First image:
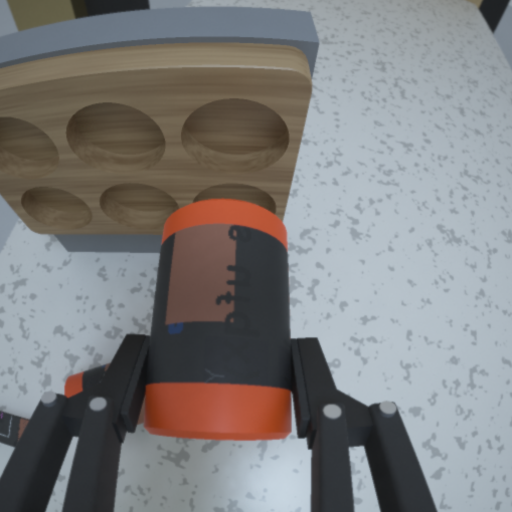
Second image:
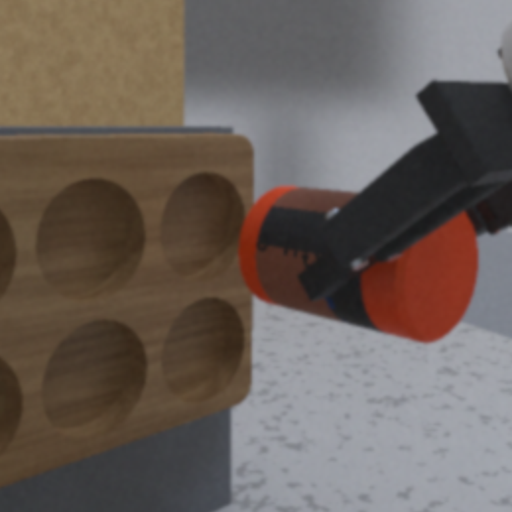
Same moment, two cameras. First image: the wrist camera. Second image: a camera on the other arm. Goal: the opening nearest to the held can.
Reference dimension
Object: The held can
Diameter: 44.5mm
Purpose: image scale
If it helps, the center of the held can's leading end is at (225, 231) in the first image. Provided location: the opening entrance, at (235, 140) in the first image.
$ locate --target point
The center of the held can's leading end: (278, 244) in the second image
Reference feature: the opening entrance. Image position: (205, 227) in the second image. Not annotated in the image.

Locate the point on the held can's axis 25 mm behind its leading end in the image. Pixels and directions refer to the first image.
(222, 295)
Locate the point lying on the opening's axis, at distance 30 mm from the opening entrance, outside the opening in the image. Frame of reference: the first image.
(232, 195)
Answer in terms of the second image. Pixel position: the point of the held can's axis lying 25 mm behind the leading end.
(329, 253)
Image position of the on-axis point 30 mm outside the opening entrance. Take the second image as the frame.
(254, 235)
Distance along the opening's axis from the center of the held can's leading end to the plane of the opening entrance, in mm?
45.6 mm
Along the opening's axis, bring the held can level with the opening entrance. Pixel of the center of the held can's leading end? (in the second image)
(201, 230)
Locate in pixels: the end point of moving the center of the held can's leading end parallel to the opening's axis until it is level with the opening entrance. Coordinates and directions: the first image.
(230, 142)
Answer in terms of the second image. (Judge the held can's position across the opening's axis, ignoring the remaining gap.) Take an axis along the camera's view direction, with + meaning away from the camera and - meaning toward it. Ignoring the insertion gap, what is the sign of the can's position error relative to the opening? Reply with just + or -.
-
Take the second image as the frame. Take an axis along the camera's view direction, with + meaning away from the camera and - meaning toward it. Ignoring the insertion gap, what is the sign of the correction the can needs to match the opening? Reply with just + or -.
+
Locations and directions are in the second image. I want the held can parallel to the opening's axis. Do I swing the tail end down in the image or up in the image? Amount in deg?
0 degrees
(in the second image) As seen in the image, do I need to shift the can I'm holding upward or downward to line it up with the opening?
upward
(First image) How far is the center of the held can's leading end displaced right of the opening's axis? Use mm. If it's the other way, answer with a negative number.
-2.1
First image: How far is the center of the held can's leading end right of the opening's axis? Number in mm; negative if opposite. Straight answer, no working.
-2.1
